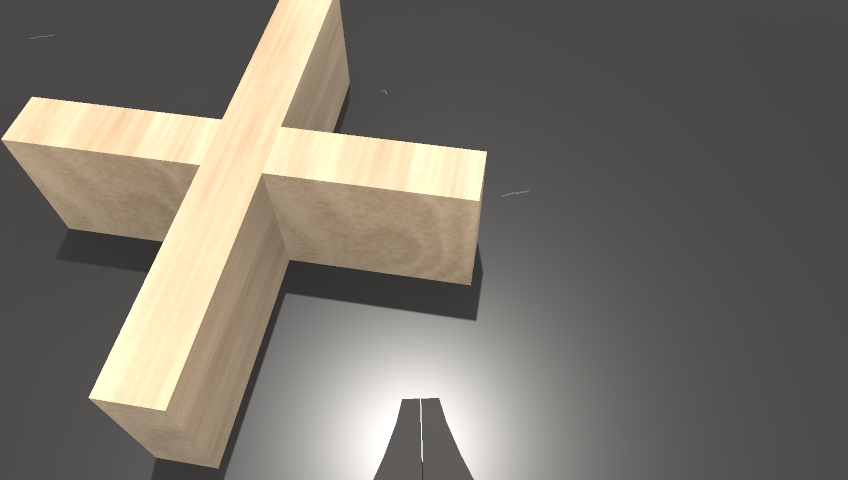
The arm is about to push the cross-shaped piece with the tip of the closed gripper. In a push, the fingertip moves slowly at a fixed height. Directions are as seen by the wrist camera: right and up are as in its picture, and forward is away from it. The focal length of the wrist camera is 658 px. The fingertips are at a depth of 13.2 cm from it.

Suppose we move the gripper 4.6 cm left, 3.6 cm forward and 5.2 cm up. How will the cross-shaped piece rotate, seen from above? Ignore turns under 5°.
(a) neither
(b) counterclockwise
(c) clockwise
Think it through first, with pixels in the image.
The push goes from (421, 424) to (242, 182).
In the image, it goes mostly up.
The center of mass is at (257, 193). Projected to the push's height, it's at (258, 197).
The push's line passes through the center of mass.
Pushing up, through the center of mass, slides it with almost no turn.
Answer: a

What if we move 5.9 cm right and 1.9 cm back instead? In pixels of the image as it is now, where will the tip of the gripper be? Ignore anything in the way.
(761, 454)

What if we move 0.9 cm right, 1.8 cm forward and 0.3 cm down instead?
(462, 415)

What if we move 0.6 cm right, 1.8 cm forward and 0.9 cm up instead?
(446, 363)

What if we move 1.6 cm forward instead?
(421, 404)
